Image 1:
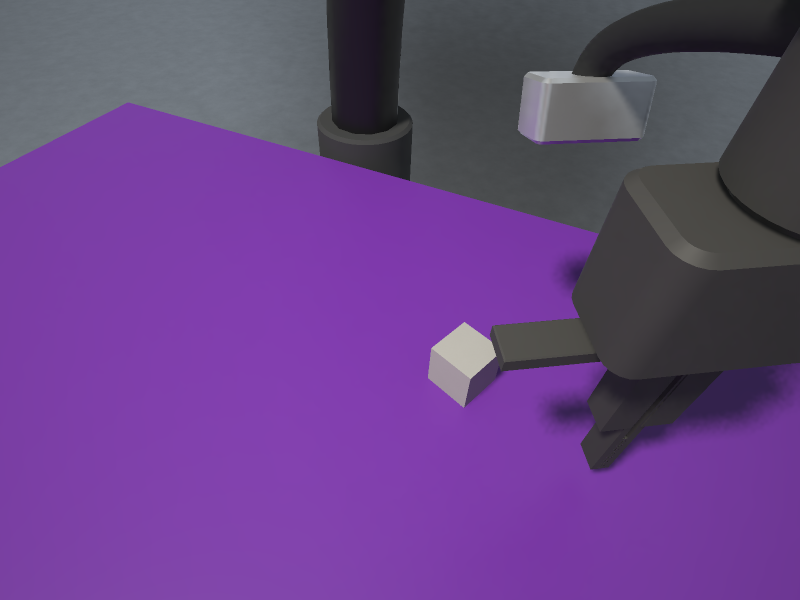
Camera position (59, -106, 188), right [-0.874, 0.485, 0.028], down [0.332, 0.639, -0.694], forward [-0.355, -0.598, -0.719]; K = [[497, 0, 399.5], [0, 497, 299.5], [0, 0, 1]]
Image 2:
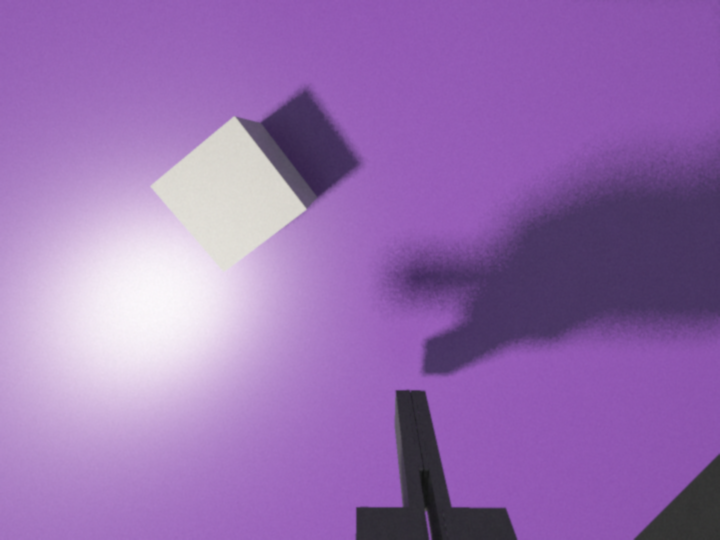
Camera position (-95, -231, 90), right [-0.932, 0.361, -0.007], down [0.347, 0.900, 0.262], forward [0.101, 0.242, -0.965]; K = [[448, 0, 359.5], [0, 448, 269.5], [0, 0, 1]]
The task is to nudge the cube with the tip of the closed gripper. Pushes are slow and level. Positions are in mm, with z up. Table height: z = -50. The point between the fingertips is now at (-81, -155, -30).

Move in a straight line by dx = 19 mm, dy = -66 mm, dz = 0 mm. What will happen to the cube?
It slides along with almost no turn.

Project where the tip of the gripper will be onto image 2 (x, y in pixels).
(261, 228)

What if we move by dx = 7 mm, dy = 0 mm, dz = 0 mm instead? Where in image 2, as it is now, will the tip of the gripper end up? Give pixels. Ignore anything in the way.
(387, 415)

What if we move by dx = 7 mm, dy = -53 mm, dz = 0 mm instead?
(319, 255)

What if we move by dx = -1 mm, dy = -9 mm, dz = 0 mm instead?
(401, 380)

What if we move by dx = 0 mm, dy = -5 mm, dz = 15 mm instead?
(408, 422)
